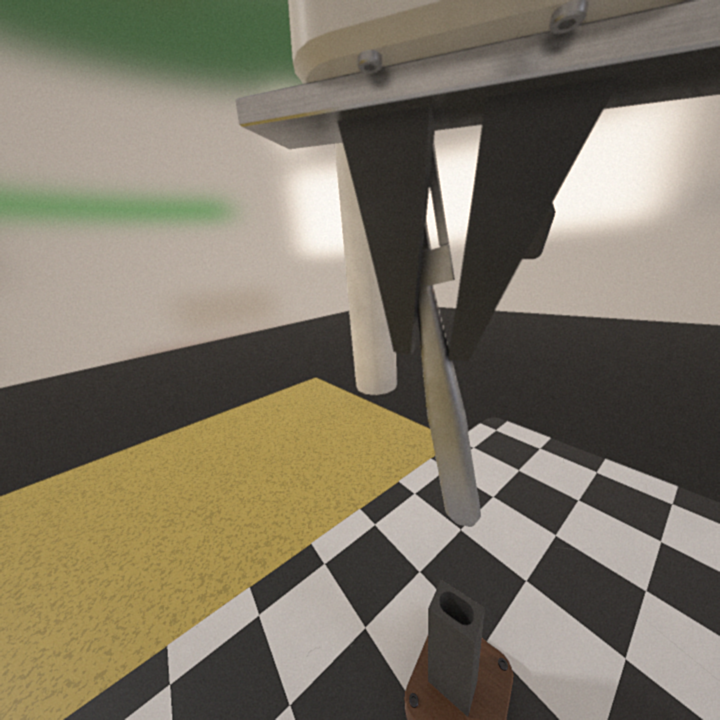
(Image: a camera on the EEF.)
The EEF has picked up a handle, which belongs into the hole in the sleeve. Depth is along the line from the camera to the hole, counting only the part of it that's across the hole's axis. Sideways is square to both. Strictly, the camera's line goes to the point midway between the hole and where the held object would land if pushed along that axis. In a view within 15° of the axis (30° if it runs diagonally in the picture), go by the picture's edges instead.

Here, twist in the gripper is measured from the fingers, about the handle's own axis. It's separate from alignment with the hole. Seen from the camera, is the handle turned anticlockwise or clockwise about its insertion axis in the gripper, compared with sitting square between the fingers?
Clockwise
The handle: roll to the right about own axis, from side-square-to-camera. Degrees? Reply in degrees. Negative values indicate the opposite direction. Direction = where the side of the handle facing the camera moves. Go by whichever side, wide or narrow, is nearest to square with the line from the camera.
-20
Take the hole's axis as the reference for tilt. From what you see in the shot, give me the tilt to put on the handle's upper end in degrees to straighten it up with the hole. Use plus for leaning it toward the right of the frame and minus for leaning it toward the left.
10°
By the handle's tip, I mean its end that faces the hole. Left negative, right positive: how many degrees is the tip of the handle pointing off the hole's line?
10°
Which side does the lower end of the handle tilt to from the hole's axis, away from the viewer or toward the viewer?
Toward
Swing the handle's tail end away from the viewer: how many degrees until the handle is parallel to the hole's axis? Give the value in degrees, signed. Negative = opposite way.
-4
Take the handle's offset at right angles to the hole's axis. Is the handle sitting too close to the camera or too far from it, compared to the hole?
Too close
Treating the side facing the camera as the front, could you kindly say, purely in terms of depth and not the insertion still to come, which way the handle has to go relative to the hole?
Toward the back
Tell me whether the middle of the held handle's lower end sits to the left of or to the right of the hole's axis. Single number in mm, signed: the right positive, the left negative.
1.4
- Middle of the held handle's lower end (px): [464, 521]
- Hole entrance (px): [456, 607]
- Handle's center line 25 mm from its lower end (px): [454, 462]
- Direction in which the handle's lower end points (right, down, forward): [0.22, 0.95, 0.20]
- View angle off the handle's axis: 46°
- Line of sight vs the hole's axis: 30°
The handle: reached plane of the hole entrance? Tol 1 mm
No
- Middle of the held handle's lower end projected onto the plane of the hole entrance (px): [459, 613]
